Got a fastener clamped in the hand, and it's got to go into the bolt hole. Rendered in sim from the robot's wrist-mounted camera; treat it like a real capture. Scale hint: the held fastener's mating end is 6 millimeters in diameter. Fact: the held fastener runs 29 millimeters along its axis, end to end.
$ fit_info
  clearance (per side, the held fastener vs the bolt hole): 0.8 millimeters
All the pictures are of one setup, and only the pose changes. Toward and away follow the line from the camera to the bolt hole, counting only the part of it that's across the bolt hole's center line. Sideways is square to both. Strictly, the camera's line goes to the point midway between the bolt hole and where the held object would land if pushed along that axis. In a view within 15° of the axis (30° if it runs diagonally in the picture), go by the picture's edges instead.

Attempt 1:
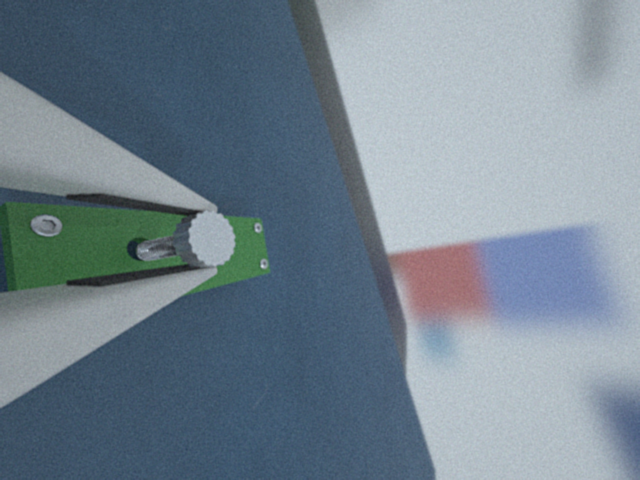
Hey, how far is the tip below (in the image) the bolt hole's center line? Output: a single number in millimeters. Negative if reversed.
+1.1
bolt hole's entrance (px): [140, 249]
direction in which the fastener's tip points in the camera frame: [-0.90, 0.13, 0.41]
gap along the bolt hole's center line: 3.9 mm

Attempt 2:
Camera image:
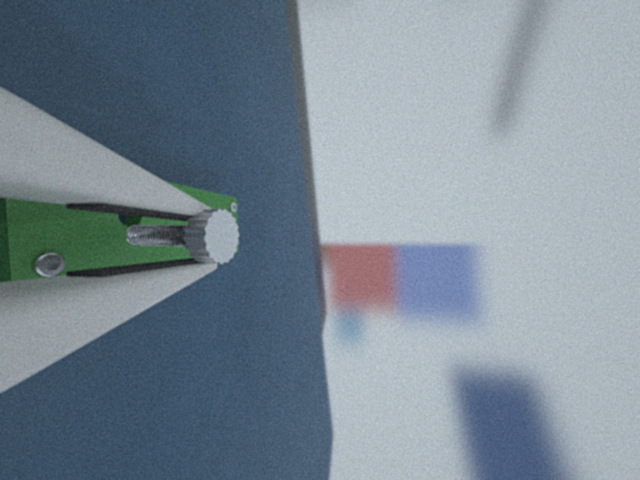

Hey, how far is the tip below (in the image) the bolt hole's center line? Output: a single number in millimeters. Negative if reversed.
+6.0
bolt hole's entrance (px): [130, 214]
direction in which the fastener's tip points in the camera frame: [-0.97, -0.02, 0.22]
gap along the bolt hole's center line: 4.0 mm

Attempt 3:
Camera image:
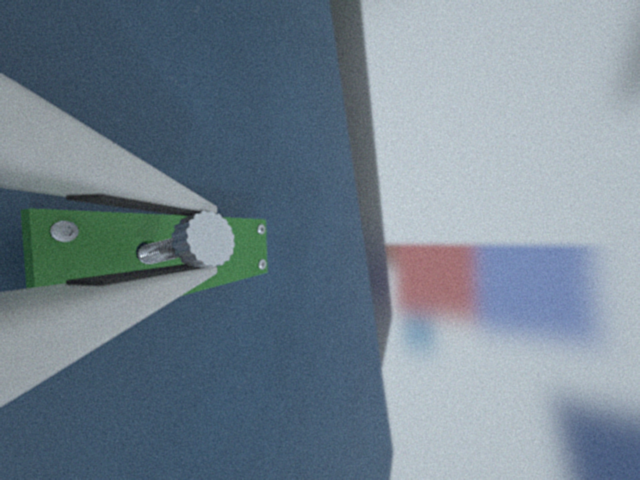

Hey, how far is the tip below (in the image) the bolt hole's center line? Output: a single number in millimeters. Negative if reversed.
+1.0
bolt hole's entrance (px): [148, 251]
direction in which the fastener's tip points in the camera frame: [-0.89, 0.17, 0.43]
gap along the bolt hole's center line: 6.3 mm

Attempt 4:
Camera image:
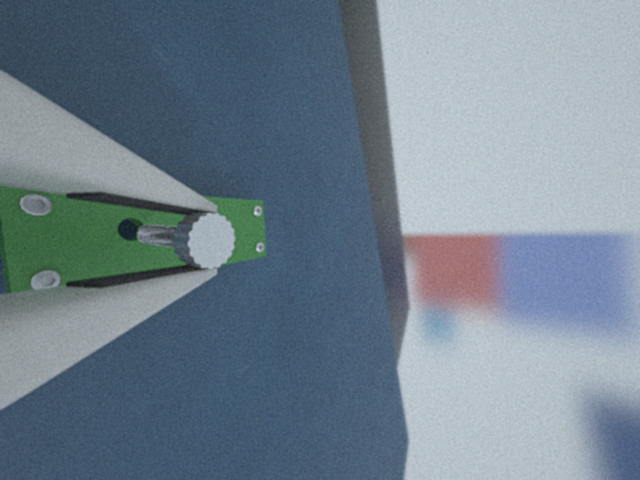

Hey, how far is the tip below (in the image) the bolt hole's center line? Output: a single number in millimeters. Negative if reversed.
+1.6
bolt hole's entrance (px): [131, 229]
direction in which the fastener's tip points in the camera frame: [-0.90, -0.07, 0.43]
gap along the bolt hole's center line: 8.6 mm

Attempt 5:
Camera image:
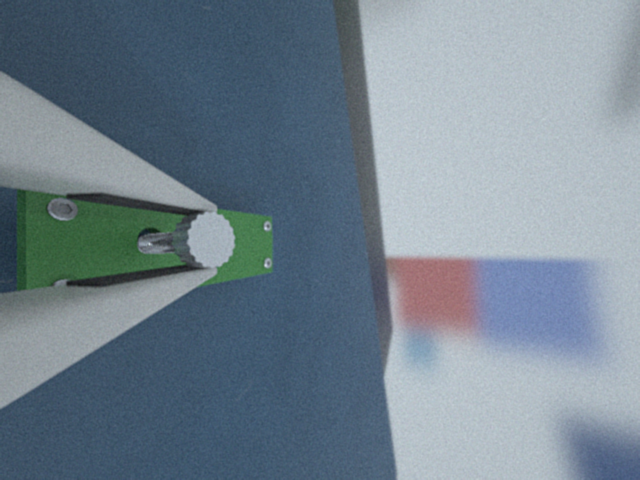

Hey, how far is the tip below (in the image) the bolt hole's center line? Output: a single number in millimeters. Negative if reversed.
+1.5
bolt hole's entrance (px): [151, 239]
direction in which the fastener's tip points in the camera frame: [-0.90, 0.05, 0.43]
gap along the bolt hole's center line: 0.2 mm

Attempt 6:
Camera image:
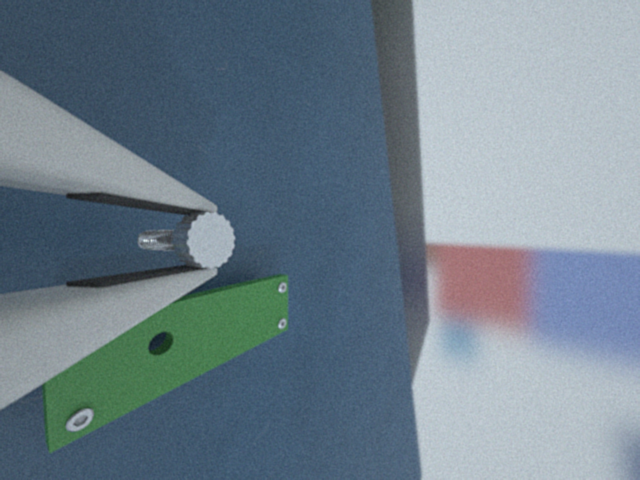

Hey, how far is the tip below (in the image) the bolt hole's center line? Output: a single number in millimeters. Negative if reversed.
-26.1
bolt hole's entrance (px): [161, 343]
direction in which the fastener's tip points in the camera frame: [-0.90, 0.00, 0.44]
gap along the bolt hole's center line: 0.6 mm
